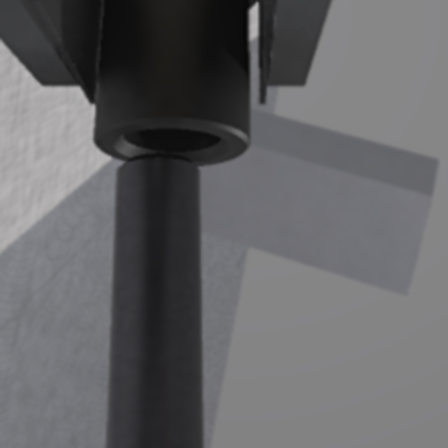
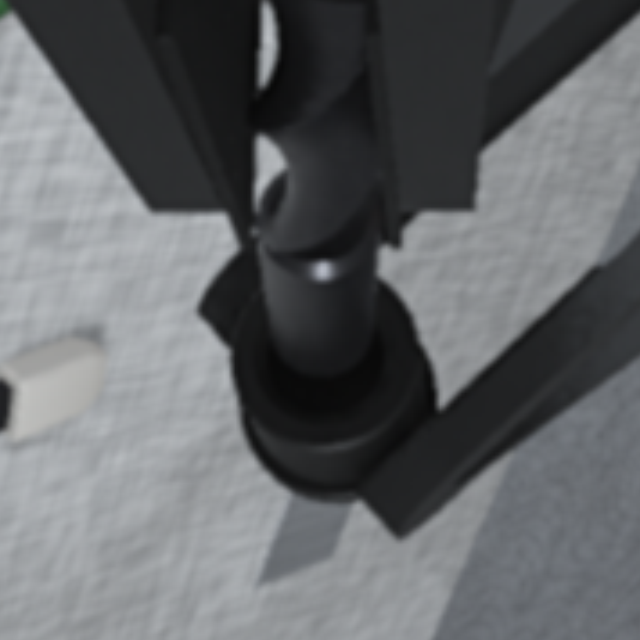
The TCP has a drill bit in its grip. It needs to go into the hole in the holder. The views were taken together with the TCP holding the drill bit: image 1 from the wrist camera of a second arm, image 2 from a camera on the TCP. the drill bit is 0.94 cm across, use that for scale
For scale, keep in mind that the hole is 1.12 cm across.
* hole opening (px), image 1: (172, 146)
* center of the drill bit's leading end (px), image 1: (158, 164)
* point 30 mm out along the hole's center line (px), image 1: (161, 441)
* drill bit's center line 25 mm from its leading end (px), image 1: (155, 411)
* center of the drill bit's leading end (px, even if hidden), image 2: (322, 328)
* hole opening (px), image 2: (324, 353)
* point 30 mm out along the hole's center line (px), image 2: (297, 264)
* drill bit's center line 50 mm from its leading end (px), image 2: (316, 135)
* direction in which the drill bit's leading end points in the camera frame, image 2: [-0.06, 0.38, 0.92]
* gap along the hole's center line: 0.24 cm
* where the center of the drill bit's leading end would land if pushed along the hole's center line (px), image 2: (324, 334)
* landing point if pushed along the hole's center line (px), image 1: (159, 143)

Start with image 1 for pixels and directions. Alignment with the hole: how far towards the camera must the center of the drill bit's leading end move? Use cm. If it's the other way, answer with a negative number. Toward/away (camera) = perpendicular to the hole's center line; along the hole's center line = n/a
-0.10

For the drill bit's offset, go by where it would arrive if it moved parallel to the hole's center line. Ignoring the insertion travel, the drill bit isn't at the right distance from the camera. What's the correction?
Move it farther from the camera.

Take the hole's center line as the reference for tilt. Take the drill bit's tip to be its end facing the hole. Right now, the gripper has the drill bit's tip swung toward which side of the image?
Left

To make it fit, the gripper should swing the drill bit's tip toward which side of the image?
Right

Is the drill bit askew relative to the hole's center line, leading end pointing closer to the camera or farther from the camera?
farther

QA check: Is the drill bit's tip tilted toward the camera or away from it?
The tip is tilted 3° away from the camera.

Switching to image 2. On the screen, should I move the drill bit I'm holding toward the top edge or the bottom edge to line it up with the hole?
bottom
